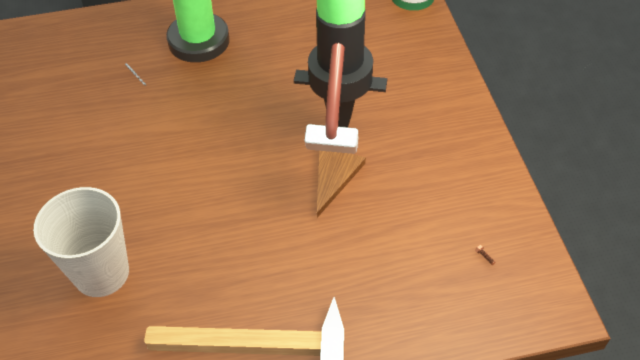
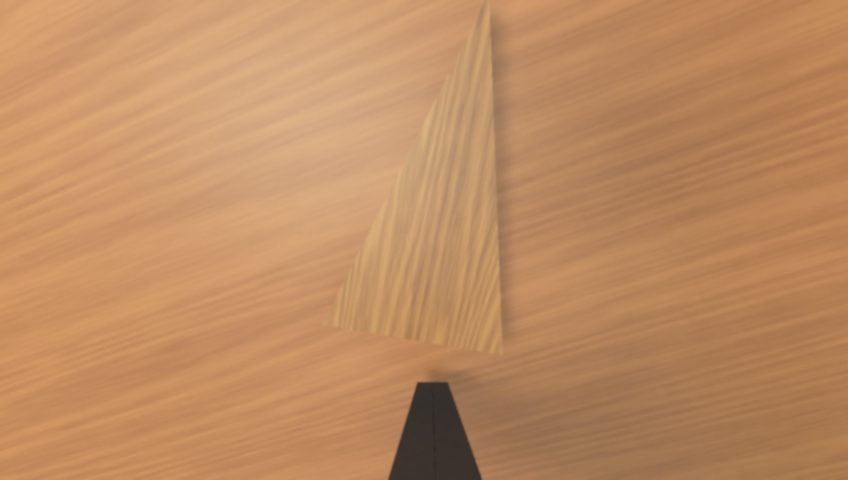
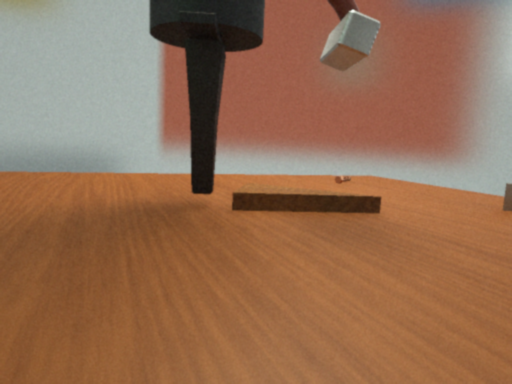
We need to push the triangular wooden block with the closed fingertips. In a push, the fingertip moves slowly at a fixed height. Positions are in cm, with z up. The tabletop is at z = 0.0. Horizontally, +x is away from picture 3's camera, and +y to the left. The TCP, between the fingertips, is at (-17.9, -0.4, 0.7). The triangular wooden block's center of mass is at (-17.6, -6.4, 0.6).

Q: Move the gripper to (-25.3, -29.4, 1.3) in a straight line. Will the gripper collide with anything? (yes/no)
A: yes
